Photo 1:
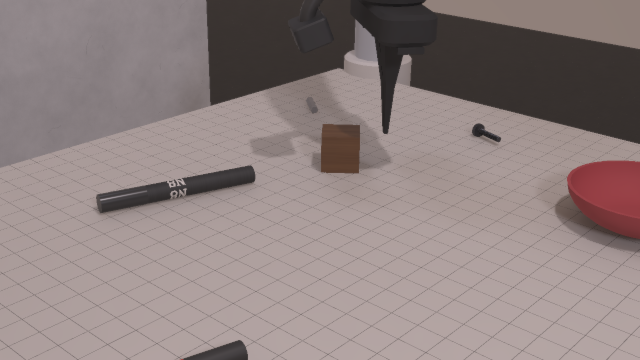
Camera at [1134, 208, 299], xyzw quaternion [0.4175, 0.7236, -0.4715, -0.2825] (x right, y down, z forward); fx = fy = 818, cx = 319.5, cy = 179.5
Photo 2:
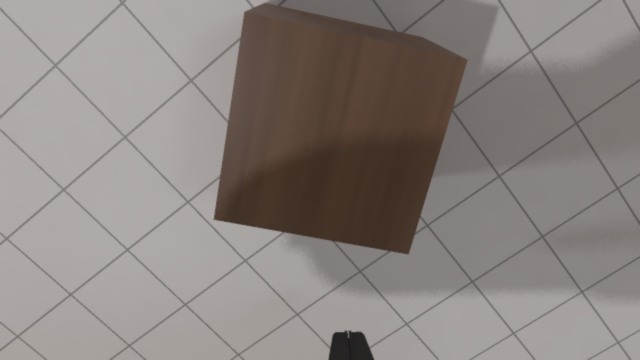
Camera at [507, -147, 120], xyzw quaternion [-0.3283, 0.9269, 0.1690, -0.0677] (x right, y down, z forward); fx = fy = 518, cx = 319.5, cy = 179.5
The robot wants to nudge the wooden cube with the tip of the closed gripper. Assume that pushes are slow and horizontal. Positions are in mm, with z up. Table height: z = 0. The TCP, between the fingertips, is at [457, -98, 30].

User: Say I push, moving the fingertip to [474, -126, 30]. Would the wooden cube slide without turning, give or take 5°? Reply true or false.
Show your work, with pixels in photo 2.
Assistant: The push goes from [347, 338] to [378, 194].
In photo 2, it goes mostly up.
The center of mass is at [330, 117]. Projected to the push's height, it's at [332, 134].
The push's line passes right of the center of mass.
Pushing up, right of the center of mass, turns it counterclockwise.
Answer: false
